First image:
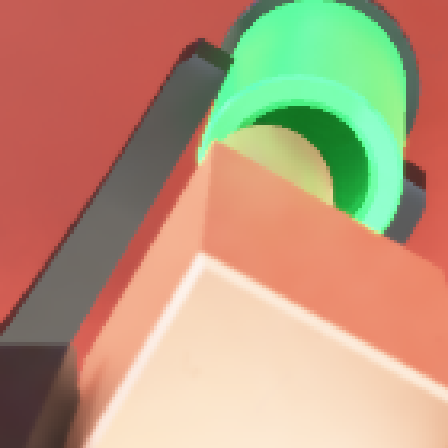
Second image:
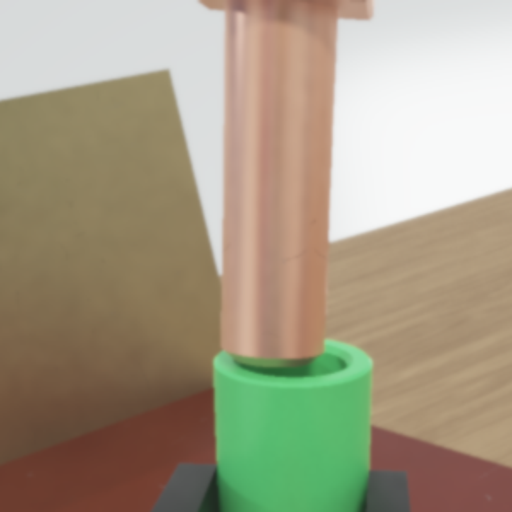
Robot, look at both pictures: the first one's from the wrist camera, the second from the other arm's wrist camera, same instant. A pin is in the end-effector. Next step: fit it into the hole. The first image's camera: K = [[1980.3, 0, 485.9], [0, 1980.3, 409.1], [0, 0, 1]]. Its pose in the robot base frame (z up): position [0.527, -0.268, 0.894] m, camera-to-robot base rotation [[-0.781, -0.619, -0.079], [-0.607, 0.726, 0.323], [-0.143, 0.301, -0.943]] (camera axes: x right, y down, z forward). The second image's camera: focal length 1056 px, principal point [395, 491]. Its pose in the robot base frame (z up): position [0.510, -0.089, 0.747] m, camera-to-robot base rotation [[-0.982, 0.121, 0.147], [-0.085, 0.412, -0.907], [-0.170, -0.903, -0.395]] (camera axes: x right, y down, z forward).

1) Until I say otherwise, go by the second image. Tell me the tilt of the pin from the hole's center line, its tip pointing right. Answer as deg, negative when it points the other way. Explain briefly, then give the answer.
Tip at [273, 358]
30 mm back along its center line: [279, 93]
If it were straight, that would be at [270, 93]
The difference has a component of 9.2 px right
At about 9.14 px/mm, that's 9.2 / 9.14 = 1.0 mm
Its back end leans asin(1.0 / 30) = 2° that way, so its tip points left
So: -2

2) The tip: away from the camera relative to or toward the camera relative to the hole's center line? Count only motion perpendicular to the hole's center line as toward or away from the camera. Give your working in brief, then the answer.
The second image: tip at [273, 358], hole at [293, 358]
The first image: tip at [265, 186], hole at [300, 175]
Let g be the gap along the axis, d the offset away from the second image's camera, and s the offset to the right in the second image
s ≈ -2.5 mm
In the second image it looks 0.0 mm out along the axis: 0.95 g + 0.3 d = 0.0
In the first image it looks 1.7 mm out along the axis: 0.32 g - 0.92 d + 0.23 s = 1.7
Solving: g = 0.7 mm, d = -2.2 mm
So: toward

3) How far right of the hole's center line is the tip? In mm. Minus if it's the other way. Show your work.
Tip at [273, 358], hole at [293, 358]
Gap along the axis ≈ 0.7 mm
Pushed straight in, it lands at [273, 364]
Its miss has a component of 20.5 px left
Scale that way ≈ 8.25 px/mm
Offset = 20.5 / 8.25 = 2.5 mm
So: -2.5
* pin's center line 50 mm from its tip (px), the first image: [263, 359]
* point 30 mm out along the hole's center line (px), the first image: [277, 292]
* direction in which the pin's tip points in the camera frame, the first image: [-0.10, -0.35, 0.93]
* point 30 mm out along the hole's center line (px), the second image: [293, 99]
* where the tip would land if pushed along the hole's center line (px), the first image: [266, 184]
